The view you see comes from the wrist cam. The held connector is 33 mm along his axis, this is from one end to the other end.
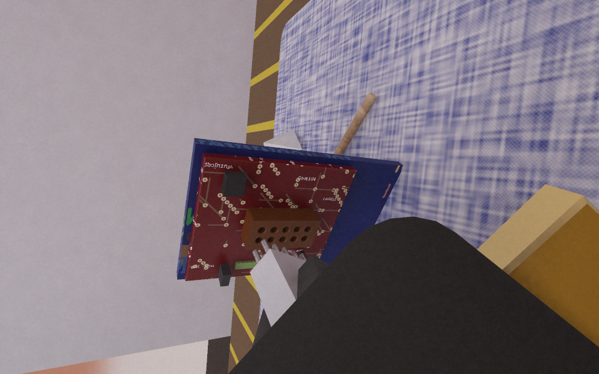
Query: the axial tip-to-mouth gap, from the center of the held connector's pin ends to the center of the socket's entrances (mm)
8.9 mm
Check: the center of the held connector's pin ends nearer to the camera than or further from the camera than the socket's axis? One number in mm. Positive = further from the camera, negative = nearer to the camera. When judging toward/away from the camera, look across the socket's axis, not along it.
-1.5
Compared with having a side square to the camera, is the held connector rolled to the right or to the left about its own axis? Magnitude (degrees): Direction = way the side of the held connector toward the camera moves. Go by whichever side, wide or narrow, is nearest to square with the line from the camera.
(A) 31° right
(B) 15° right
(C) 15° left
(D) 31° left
D
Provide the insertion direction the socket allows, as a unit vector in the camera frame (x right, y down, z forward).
[-0.36, -0.53, 0.76]
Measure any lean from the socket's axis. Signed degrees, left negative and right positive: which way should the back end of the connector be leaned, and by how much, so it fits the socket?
-3°
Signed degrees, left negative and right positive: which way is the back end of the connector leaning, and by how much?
+3°
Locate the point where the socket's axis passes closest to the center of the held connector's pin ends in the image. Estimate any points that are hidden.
(292, 250)
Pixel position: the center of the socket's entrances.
(284, 235)
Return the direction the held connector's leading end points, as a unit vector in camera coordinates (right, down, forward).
[-0.41, -0.54, 0.74]
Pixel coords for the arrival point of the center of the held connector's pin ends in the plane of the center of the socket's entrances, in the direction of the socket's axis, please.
(272, 237)
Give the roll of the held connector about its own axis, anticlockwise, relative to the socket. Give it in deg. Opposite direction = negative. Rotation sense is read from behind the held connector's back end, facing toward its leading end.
-26
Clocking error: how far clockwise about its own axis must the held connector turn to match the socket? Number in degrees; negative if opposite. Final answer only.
-26
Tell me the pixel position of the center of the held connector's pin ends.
(279, 253)
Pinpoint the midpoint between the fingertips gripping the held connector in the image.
(301, 292)
